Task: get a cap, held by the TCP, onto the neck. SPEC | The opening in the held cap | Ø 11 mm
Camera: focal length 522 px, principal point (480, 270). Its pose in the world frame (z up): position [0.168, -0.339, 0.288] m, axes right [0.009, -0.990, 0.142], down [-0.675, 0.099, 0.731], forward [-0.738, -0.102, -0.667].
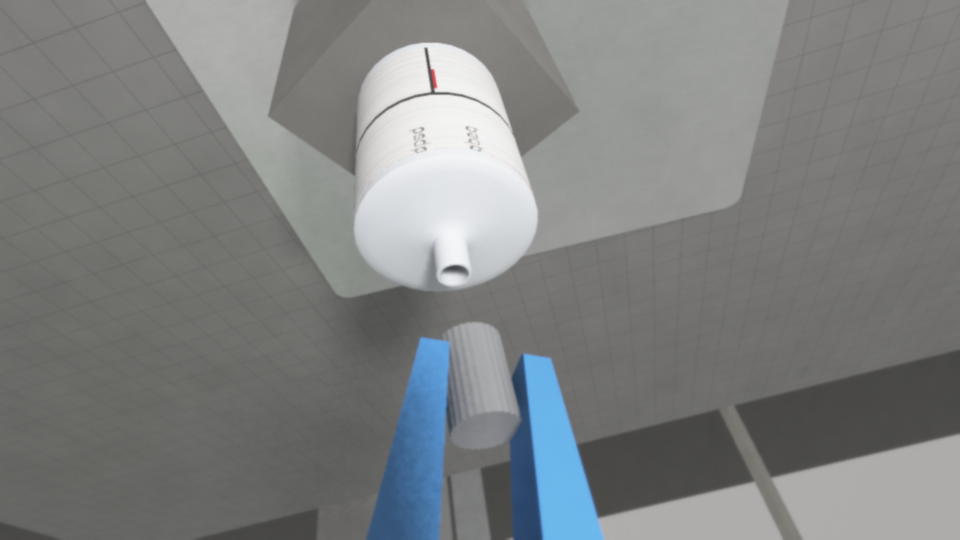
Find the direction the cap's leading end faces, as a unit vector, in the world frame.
[-0.05, 0.03, -1.00]

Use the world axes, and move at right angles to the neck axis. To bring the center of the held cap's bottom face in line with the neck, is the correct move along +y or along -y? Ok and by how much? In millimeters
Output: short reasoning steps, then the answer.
Move right ≈ -1.1 mm, along [0.08, -1.00, 0.00]
Move farther from the camera ≈ 0.3 mm, along [-1.00, -0.08, 0.00]
y: -1.1 × -1.0 + 0.3 × -0.08 = 1.1 mm
=> 1.1 mm +y

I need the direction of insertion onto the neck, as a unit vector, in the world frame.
[0.00, 0.00, -1.00]

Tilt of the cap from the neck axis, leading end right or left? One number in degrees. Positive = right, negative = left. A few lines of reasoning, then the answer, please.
Leading end at (468, 342)
20 mm back along its center line: (482, 412)
If it were straight, that would be at (480, 415)
The difference has a component of 3.0 px right
At about 4.42 px/mm, that's 3.0 / 4.42 = 0.7 mm
Its rear end leans asin(0.7 / 20) = 2° that way, so its leading end points left
=> -2

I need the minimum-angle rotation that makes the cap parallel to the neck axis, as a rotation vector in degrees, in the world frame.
[-2, -3, 0]
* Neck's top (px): (454, 275)
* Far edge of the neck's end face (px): (456, 286)
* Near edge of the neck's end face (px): (452, 263)
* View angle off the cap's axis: 53 degrees
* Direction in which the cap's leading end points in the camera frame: [-0.17, -0.69, 0.70]

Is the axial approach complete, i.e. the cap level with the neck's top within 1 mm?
No
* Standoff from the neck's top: 23.8 mm
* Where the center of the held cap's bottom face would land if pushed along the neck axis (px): (458, 273)
